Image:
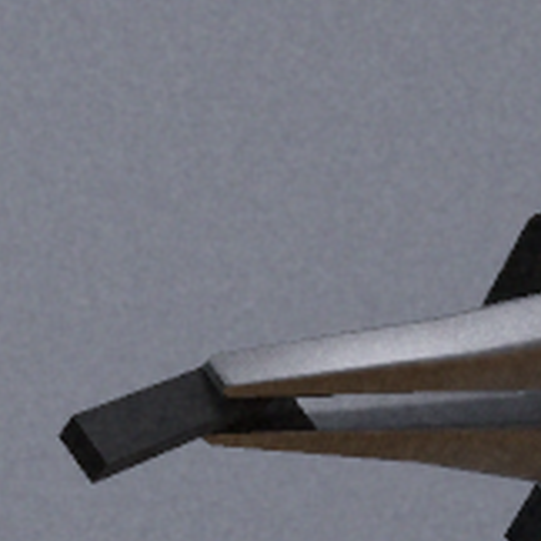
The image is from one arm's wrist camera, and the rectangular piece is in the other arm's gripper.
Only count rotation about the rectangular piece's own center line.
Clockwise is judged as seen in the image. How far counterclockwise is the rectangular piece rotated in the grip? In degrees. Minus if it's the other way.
-13
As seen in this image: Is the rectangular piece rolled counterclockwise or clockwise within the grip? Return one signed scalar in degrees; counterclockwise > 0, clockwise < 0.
-13
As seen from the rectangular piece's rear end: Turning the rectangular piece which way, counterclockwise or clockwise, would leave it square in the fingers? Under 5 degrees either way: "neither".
clockwise
